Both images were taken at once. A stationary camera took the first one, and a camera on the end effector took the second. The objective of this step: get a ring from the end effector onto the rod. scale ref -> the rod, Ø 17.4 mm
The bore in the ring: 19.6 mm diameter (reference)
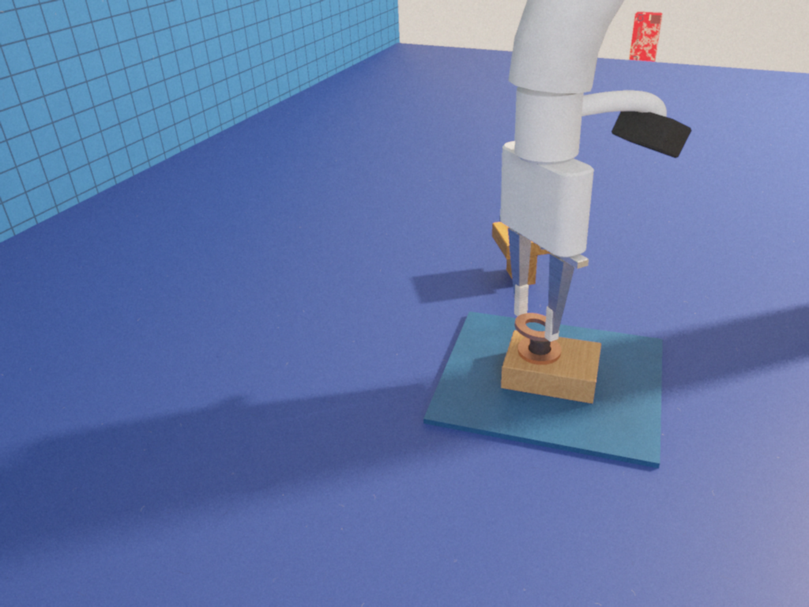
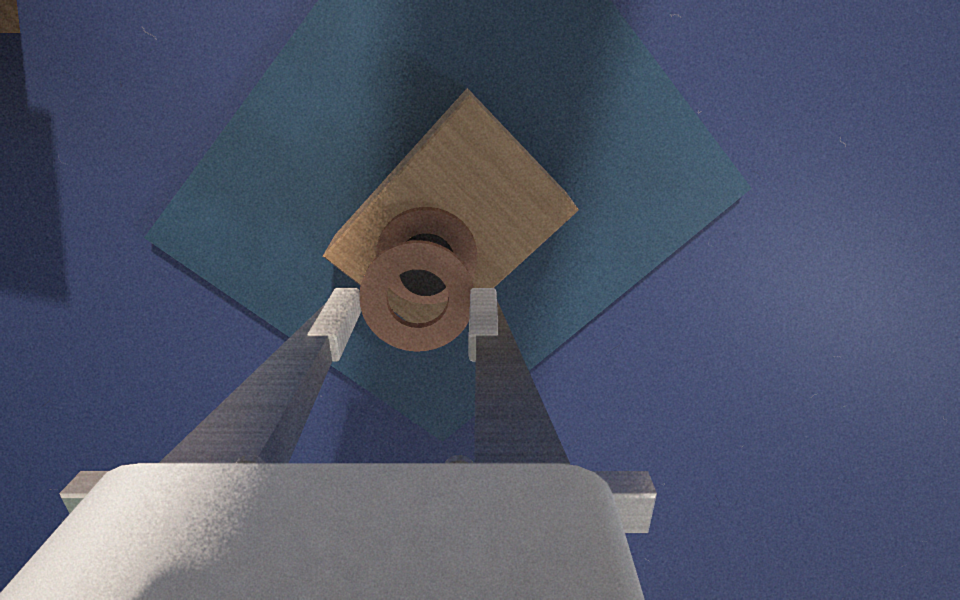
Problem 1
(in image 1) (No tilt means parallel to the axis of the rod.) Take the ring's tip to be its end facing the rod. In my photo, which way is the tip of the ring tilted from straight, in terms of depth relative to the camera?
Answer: Toward the camera
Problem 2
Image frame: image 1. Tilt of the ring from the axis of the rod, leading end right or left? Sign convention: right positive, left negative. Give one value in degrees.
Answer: -9
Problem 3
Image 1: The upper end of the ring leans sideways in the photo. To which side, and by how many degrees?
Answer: Right, 9°
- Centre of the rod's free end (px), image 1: (540, 337)
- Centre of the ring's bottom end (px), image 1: (535, 328)
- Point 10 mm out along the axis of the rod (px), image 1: (541, 327)
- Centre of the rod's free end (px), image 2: (425, 273)
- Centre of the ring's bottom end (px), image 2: (418, 295)
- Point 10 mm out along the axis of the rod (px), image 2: (423, 286)
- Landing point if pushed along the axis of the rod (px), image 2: (419, 283)
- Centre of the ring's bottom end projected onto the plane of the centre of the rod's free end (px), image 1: (535, 337)
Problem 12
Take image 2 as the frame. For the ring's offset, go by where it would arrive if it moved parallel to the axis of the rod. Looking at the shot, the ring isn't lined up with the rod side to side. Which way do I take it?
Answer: Right
